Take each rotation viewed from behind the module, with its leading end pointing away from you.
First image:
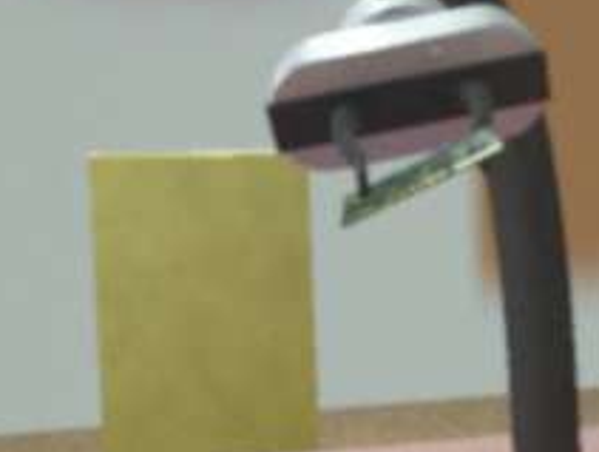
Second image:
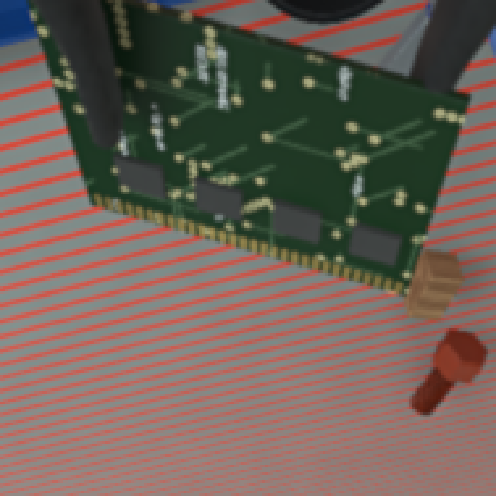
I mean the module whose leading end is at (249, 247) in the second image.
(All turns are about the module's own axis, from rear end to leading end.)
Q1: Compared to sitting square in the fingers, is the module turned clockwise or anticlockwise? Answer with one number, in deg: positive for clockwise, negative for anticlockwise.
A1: 14.5
